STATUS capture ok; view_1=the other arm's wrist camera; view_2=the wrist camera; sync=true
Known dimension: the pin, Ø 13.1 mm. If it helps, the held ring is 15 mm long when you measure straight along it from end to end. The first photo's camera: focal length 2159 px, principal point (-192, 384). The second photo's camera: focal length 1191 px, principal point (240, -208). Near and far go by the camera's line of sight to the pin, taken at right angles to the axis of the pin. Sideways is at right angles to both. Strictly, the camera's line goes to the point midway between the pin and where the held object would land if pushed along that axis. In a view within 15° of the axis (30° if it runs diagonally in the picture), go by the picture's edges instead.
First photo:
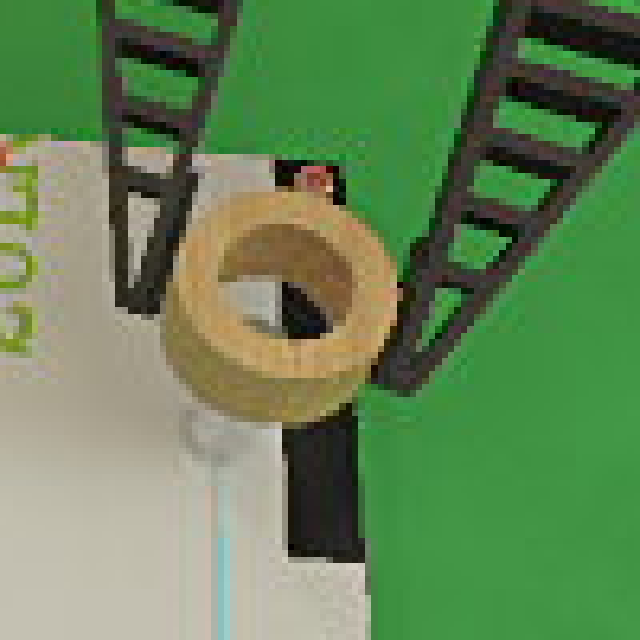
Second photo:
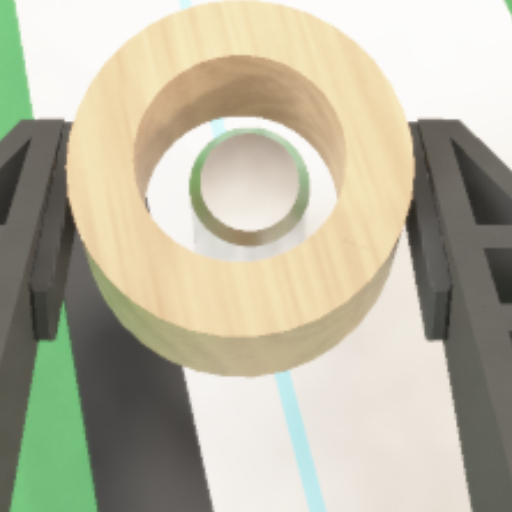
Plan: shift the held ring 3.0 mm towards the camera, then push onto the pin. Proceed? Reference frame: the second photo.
No. That move goes the wrong way. Shift the held ring 3.0 mm away from the camera. Then slide it straight on.
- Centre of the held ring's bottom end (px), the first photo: (264, 333)
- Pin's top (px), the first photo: (254, 348)
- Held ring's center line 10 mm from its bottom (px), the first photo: (279, 299)
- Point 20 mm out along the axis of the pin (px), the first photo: (283, 278)
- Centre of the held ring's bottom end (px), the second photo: (241, 208)
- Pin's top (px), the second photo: (249, 180)
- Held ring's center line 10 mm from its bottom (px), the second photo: (240, 172)
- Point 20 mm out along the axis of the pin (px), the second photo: (250, 103)
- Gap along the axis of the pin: 0.3 mm
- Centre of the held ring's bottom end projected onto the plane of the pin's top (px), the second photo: (241, 209)
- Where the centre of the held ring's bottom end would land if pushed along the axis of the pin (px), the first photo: (264, 334)

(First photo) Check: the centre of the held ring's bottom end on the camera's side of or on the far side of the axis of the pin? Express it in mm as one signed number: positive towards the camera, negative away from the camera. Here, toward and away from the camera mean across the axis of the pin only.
-3.1

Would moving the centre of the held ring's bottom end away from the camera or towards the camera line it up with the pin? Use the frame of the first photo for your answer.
Towards
